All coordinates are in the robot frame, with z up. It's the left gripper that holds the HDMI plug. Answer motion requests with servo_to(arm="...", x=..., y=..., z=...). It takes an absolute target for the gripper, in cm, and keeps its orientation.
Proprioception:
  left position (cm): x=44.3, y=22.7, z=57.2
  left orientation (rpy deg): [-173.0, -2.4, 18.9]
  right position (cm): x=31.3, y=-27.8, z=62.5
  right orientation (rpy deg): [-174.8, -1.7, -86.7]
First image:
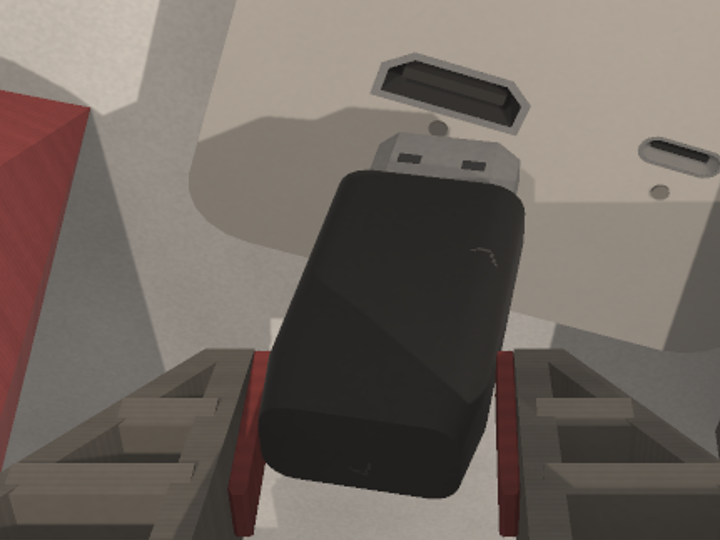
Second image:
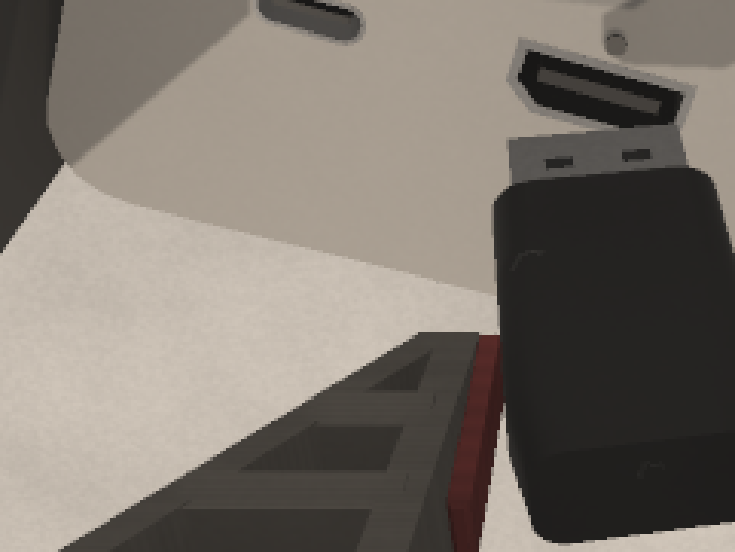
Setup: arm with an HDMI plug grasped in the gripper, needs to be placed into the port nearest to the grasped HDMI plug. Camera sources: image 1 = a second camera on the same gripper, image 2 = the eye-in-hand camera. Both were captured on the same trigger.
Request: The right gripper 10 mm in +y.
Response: servo_to(arm="right", x=31.3, y=-26.8, z=62.5)
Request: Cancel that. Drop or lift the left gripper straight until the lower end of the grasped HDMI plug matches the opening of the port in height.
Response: servo_to(arm="left", x=44.3, y=22.7, z=56.2)
